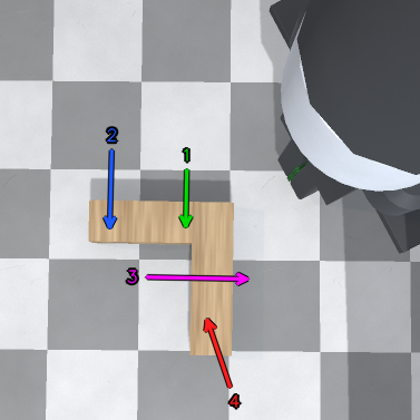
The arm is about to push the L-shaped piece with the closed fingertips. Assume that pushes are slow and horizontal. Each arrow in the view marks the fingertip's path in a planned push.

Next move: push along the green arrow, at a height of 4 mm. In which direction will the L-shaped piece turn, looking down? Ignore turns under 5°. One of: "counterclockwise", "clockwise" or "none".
none
